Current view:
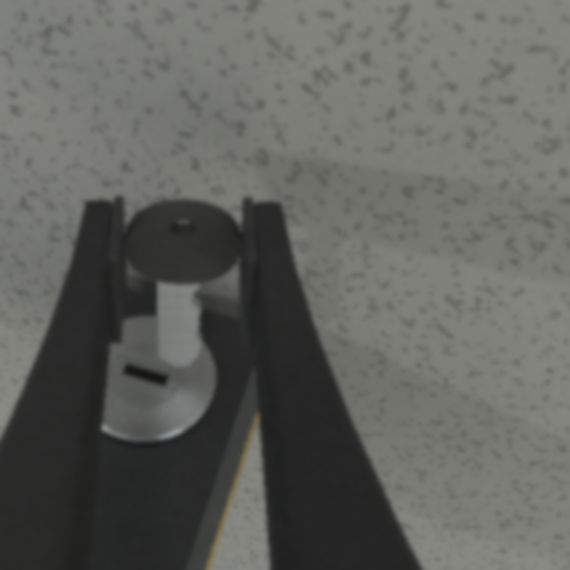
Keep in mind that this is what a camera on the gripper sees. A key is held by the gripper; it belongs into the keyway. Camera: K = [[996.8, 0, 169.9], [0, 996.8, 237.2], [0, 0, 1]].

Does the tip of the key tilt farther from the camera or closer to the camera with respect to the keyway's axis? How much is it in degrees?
3° closer
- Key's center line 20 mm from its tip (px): [182, 300]
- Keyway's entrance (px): [145, 374]
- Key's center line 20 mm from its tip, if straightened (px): [179, 305]

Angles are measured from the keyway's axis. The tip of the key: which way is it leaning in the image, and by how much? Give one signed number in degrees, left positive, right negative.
2°

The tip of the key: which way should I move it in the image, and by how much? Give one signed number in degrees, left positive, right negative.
-2°
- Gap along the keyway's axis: 4.8 mm
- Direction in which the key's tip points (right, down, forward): [0.00, 0.62, 0.78]

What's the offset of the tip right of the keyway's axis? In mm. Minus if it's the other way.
7.0

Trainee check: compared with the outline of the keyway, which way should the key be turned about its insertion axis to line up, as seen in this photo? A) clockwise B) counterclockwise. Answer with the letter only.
A

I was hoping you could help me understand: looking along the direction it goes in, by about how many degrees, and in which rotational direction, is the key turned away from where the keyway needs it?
18° counterclockwise
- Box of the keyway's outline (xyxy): [121, 362, 170, 387]
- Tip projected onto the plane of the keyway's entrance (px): [181, 373]
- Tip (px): [181, 361]
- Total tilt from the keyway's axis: 3°
